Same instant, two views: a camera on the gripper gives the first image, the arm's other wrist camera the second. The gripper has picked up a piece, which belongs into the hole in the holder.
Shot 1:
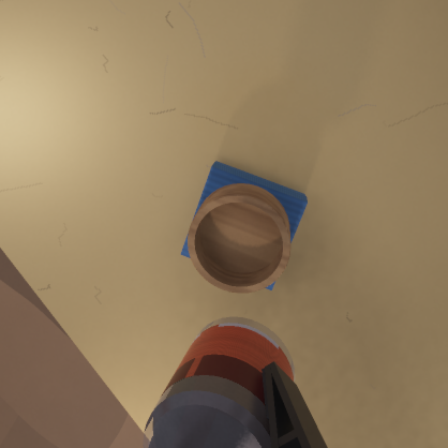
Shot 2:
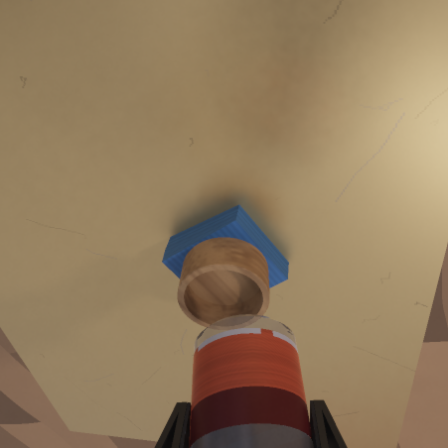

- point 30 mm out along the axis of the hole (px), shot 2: [219, 361]
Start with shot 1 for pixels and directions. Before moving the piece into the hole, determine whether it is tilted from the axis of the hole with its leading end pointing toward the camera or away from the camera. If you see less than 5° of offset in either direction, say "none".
none
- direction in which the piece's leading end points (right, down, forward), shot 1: [0.27, -0.10, 0.96]
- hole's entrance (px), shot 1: [238, 245]
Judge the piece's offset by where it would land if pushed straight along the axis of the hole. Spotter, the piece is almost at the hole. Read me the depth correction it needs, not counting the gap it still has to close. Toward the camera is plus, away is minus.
+22.6 mm
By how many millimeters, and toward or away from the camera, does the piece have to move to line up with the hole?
22.6 mm toward the camera.
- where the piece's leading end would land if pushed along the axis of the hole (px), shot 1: [250, 302]
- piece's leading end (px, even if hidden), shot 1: [242, 364]
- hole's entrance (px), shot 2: [223, 299]
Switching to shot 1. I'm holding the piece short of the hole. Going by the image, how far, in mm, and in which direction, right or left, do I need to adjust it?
8.6 mm, left
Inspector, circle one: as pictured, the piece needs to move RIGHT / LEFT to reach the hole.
Left
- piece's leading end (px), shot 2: [244, 340]
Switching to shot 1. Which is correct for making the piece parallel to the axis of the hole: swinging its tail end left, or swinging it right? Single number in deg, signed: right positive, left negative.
+7
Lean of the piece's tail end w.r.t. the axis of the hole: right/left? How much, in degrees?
left, 7°
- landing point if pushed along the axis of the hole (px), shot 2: [245, 261]
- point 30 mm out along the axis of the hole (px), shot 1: [229, 281]
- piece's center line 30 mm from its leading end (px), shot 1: [217, 434]
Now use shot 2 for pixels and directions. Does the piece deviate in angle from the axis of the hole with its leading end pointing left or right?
left
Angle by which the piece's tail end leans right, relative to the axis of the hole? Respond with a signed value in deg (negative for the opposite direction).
+4
